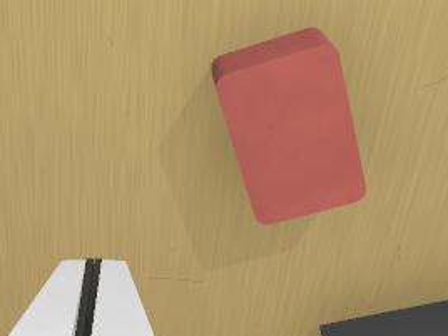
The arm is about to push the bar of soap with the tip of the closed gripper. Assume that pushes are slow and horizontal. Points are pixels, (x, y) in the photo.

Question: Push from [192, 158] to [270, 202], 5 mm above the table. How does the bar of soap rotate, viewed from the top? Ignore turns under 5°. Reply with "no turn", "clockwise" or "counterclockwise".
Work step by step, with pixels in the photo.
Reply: In the photo, it goes mostly right.
The center of mass is at [288, 129]. Projected to the push's height, it's at [285, 123].
The push's line passes below the center of mass.
Pushing right, below the center of mass, turns it counterclockwise.
Answer: counterclockwise
